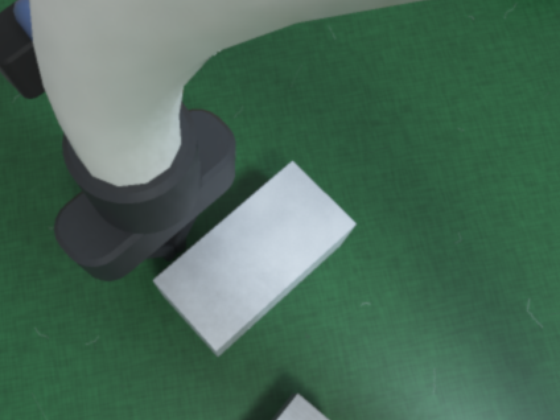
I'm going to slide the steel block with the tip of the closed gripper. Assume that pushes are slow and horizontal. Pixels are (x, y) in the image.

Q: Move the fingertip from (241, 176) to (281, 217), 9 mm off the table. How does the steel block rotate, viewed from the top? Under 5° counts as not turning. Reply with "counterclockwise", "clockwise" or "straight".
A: clockwise
